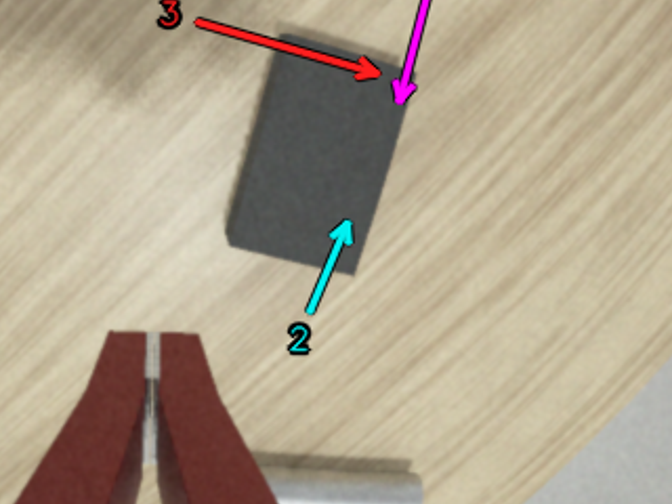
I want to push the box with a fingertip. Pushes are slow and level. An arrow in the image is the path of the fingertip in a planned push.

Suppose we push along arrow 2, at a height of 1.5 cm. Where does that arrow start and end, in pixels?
From (310, 311) to (347, 223)

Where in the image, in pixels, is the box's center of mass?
(318, 154)

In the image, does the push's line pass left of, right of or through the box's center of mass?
Right of it

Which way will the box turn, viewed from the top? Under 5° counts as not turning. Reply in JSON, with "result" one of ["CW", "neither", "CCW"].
{"result": "CCW"}
